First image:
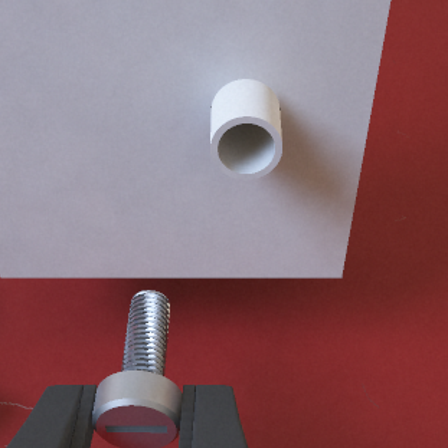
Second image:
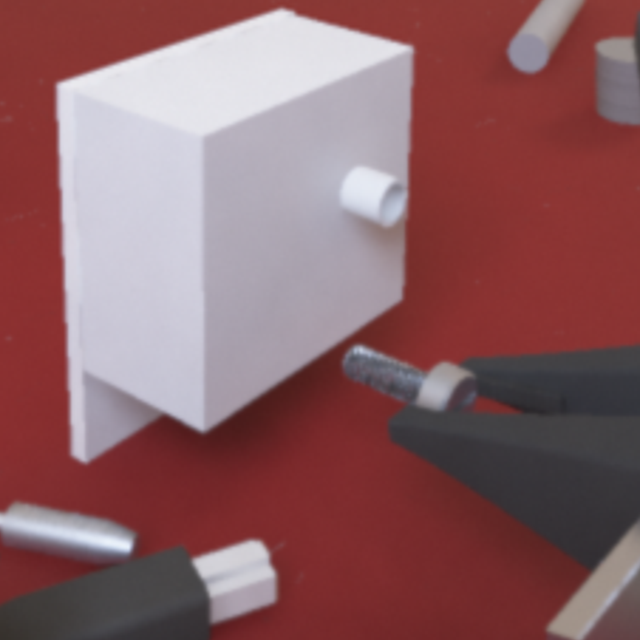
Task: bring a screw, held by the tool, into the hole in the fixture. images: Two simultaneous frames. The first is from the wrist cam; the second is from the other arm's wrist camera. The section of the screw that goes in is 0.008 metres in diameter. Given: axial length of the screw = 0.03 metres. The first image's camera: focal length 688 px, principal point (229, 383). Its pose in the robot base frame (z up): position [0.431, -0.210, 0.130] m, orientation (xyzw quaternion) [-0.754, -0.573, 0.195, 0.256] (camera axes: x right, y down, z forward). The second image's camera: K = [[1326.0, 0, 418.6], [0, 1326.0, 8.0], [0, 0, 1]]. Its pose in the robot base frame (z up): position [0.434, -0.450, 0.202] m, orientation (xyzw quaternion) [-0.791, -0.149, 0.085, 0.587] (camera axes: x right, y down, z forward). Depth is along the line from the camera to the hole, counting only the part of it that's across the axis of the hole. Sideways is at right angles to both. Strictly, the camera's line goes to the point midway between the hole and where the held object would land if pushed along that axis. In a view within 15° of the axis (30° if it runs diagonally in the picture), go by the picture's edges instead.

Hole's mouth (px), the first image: (246, 149)
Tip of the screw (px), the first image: (150, 303)
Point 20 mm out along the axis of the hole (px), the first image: (248, 230)
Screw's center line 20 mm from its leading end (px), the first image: (141, 382)
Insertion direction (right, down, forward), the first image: [0.00, -0.79, 0.61]
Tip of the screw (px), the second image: (353, 360)
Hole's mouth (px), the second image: (392, 203)
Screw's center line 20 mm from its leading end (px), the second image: (423, 390)
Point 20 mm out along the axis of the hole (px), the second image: (463, 227)
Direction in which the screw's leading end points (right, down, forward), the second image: [-0.81, -0.19, 0.55]
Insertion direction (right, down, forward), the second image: [-0.82, -0.20, 0.54]
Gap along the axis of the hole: 3 mm
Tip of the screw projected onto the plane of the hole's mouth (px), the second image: (341, 355)
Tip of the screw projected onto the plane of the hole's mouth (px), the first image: (151, 291)
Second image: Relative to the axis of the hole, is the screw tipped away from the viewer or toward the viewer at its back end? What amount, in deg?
1° toward
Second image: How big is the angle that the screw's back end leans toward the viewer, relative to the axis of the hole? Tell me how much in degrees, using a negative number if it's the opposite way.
+1
